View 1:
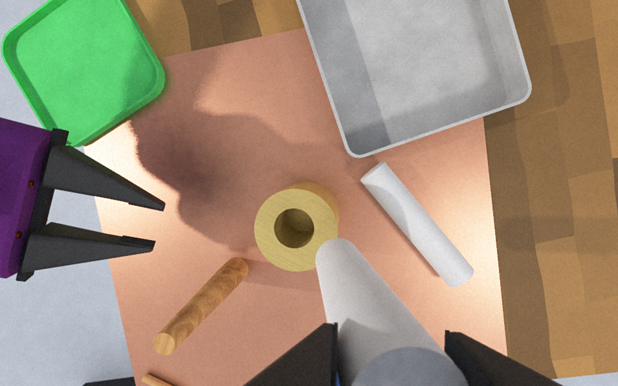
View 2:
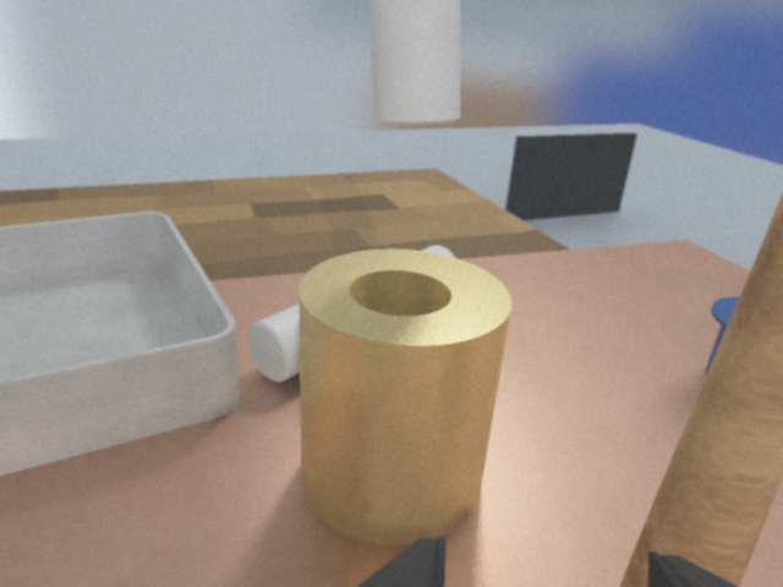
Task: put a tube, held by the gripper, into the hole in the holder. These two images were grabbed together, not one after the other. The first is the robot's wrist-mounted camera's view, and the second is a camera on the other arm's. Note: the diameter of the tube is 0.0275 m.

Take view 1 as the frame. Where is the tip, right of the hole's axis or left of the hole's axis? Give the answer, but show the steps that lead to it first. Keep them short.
Tip at (337, 259), hole at (293, 228)
Gap along the axis ≈ 44.0 mm
Pushed straight in, it lands at (338, 241)
Its miss has a component of 44.8 px right
Scale that way ≈ 1.32 px/mm
Offset = 44.8 / 1.32 = 33.9 mm
Answer: right
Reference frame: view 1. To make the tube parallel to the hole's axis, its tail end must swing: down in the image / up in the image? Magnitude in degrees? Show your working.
Tip at (337, 259)
50 mm back along its center line: (350, 287)
If it were straight, that would be at (335, 294)
The difference has a component of 7.1 px up in the image
At about 2.09 px/mm, that's 7.1 / 2.09 = 3.4 mm
Its tail end leans asin(3.4 / 50) = 4° that way, so its tip points down in the image
Answer: down, 4 deg
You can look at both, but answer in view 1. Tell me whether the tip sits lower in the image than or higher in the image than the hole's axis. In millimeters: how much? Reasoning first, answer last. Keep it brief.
Tip at (337, 259), hole at (293, 228)
Gap along the axis ≈ 44.0 mm
Pushed straight in, it lands at (338, 241)
Its miss has a component of 11.6 px down in the image
Scale that way ≈ 1.29 px/mm
Offset = 11.6 / 1.29 = 9.0 mm
Answer: lower, 9.0 mm
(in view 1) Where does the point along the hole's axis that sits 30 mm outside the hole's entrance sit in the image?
(286, 238)
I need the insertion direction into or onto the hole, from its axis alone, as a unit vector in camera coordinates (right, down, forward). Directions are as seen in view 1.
[0.11, -0.11, 0.99]
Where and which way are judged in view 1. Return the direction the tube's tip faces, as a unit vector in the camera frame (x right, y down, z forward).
[-0.03, -0.04, 1.00]
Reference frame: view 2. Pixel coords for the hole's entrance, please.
(400, 291)
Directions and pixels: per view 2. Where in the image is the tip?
(416, 122)
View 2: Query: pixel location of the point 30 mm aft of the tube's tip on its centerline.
(414, 20)
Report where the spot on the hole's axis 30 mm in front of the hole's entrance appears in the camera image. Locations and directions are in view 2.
(407, 196)
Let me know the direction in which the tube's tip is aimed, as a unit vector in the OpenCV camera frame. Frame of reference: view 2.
[0.03, 0.94, 0.33]
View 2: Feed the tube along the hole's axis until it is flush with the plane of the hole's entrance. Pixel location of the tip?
(407, 247)
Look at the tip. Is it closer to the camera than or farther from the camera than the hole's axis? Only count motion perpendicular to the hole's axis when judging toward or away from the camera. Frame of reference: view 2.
farther
